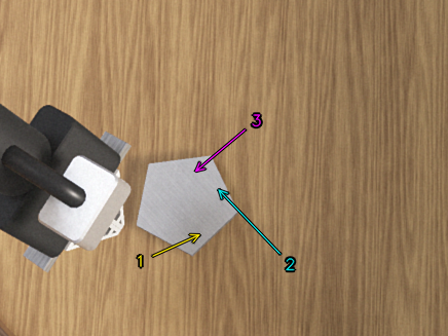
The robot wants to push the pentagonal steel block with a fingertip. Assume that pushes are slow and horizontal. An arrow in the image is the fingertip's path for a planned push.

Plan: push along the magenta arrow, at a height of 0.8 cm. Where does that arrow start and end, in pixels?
From (245, 129) to (195, 170)

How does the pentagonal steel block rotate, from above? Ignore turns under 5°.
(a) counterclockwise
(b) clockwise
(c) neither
a
